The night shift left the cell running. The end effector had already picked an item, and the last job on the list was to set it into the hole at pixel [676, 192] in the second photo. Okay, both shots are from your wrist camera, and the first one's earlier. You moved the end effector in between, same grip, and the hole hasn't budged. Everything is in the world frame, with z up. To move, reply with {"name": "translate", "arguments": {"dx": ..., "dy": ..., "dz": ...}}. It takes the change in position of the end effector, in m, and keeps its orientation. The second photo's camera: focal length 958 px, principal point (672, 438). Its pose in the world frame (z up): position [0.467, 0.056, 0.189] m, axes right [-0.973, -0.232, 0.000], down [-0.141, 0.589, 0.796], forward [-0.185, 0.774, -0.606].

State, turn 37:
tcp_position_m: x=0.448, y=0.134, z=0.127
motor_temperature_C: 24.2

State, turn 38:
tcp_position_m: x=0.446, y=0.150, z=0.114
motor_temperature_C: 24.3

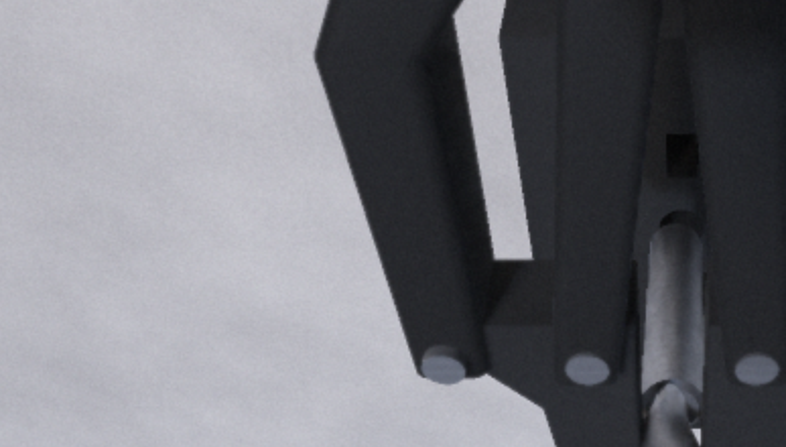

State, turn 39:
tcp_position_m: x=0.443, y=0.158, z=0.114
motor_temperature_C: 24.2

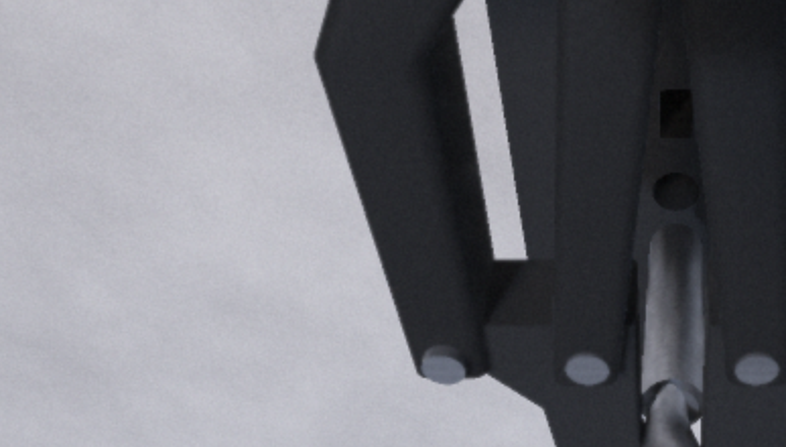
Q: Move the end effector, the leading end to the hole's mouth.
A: {"name": "translate", "arguments": {"dx": -0.002, "dy": 0.007, "dz": -0.023}}
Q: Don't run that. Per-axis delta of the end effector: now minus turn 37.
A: x=-0.005, y=0.024, z=-0.013
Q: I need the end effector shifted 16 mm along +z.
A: {"name": "translate", "arguments": {"dx": 0.000, "dy": 0.000, "dz": 0.016}}
